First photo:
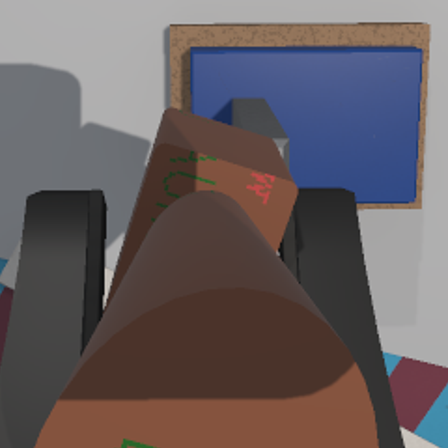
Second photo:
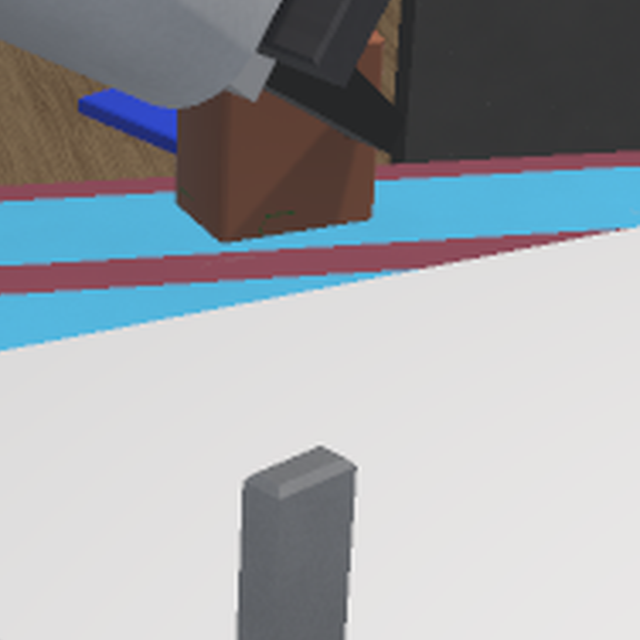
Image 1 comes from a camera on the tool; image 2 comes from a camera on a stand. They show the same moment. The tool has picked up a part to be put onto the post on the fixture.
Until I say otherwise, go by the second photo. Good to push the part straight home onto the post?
Not yet. Turn the part 18 degrees anticlockwise, as seen from its tail end. Shift the part 5.1 mm to the right and 11.6 mm toward the viewer. Then push it straight on.

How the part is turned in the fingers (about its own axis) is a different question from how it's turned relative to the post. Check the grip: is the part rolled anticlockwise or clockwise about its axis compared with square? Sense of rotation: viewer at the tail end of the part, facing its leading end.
clockwise
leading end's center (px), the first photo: [195, 204]
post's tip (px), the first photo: [268, 184]
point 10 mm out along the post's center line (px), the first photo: [274, 200]
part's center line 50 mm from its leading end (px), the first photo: [195, 399]
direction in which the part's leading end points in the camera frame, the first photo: [-0.02, -0.22, 0.98]
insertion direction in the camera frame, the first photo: [-0.03, -0.22, 0.98]
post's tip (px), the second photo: [300, 464]
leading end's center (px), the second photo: [273, 211]
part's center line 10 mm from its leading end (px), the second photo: [276, 136]
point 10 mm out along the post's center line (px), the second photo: [304, 395]
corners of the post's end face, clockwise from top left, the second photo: [256, 472], [321, 445], [344, 457], [279, 485]
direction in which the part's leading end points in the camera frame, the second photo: [-0.03, 0.84, 0.54]
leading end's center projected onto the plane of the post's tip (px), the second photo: [263, 421]
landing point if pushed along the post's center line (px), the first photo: [194, 155]
